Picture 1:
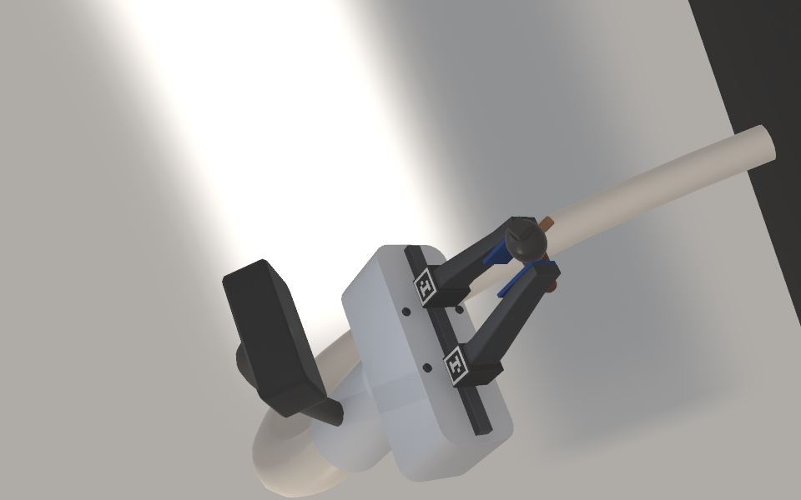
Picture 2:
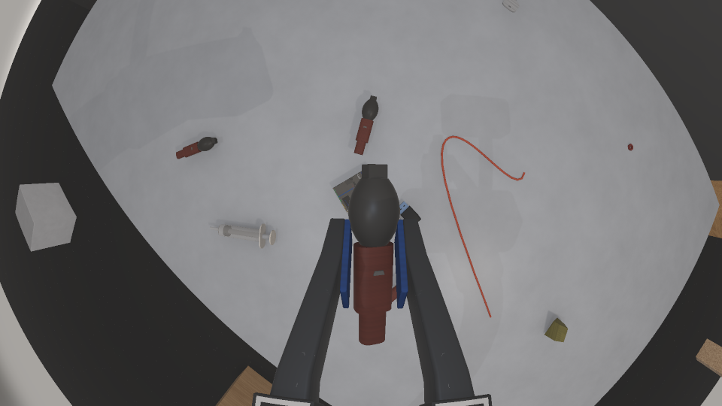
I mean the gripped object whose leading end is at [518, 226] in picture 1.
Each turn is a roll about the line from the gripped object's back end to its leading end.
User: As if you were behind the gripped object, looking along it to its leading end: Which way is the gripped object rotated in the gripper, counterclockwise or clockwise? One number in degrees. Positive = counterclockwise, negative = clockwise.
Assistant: -22
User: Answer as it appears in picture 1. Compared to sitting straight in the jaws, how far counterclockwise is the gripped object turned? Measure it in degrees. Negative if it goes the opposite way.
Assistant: +22
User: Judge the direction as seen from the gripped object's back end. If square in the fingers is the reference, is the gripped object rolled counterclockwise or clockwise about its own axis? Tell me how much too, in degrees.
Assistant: Clockwise, 22°
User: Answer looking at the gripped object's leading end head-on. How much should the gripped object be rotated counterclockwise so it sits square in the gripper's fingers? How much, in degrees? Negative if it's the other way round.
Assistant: -22
